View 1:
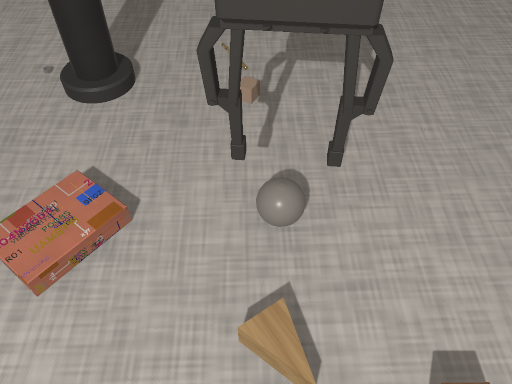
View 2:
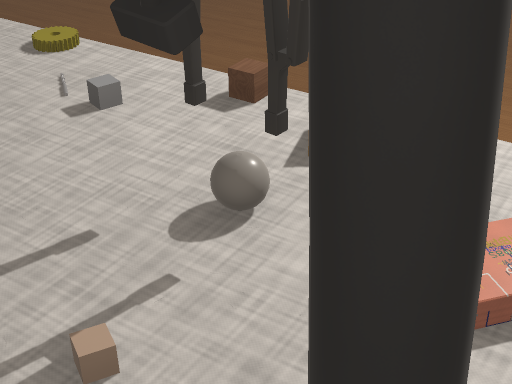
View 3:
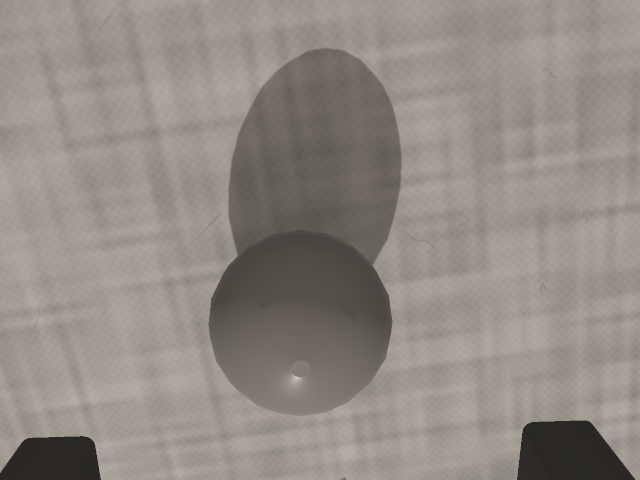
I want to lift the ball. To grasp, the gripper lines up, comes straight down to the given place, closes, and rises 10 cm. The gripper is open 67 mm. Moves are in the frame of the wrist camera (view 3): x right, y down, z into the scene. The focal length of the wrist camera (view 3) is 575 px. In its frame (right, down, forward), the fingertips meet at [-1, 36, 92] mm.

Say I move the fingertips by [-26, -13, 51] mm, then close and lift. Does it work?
No.

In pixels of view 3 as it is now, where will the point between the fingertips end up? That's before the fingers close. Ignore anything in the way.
[208, 332]

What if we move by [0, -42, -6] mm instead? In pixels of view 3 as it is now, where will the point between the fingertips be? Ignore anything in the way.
[310, 197]

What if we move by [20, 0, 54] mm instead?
[392, 380]
